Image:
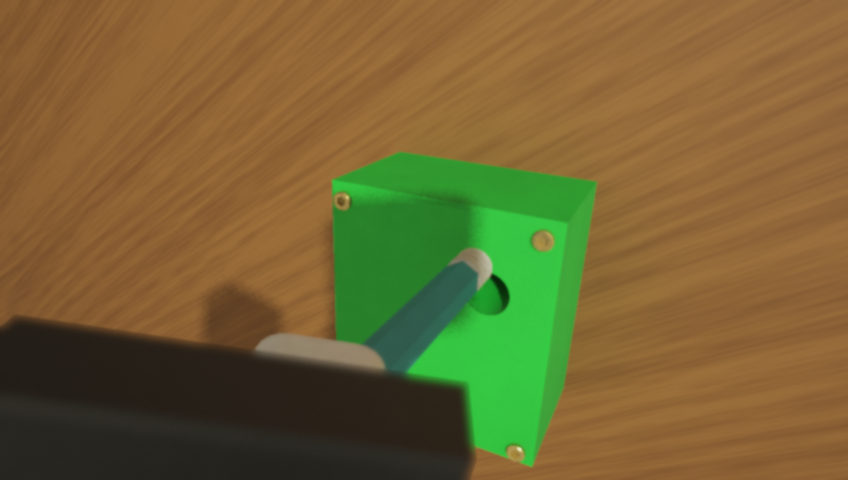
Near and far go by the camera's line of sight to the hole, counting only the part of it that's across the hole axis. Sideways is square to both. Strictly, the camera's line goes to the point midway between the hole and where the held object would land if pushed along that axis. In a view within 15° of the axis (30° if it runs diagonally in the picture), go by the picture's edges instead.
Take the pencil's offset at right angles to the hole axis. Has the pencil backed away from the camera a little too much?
No
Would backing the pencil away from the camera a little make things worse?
No
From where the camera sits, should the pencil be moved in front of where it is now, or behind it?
behind
